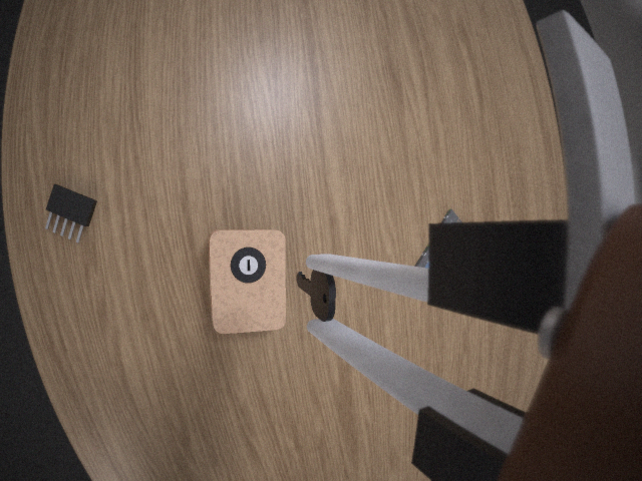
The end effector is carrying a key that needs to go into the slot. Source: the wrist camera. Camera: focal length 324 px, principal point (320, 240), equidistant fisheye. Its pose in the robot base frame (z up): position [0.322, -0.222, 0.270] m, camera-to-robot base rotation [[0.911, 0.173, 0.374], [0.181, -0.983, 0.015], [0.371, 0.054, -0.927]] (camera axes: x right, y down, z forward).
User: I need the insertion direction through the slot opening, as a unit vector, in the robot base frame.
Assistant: [0.00, 0.00, -1.00]

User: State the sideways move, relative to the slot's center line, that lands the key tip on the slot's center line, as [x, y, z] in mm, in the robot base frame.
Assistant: [-13.2, -5.6, 0.0]

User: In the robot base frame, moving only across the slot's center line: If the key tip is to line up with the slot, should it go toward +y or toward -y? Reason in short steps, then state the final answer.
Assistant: Move to the right ≈ -14.1 mm, along [0.98, 0.19, 0.00]
Move toward the bottom of the picture ≈ 2.9 mm, along [0.19, -0.98, 0.00]
y: -14.1 × 0.19 + 2.9 × -0.98 = -5.5 mm
Answer: -y

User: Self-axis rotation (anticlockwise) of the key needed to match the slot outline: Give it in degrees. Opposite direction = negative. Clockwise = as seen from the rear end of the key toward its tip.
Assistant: 0

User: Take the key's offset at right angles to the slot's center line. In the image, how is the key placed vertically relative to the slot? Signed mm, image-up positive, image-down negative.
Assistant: +2.9 mm

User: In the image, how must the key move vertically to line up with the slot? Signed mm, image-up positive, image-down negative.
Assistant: -2.9 mm

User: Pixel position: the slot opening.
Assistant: (248, 265)

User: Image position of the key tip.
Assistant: (298, 277)

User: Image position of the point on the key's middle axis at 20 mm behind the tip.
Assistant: (311, 286)

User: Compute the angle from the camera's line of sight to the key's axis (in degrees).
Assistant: 22

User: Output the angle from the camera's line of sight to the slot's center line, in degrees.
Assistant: 12

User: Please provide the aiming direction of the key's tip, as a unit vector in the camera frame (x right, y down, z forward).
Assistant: [-0.37, -0.10, 0.92]

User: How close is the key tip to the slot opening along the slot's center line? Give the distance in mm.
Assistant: Hard to tell when looking along the axis: about 69 to 94 mm. A side view would settle it.

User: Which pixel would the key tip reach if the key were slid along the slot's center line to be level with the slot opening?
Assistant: (266, 260)

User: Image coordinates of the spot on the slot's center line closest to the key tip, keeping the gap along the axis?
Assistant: (272, 284)
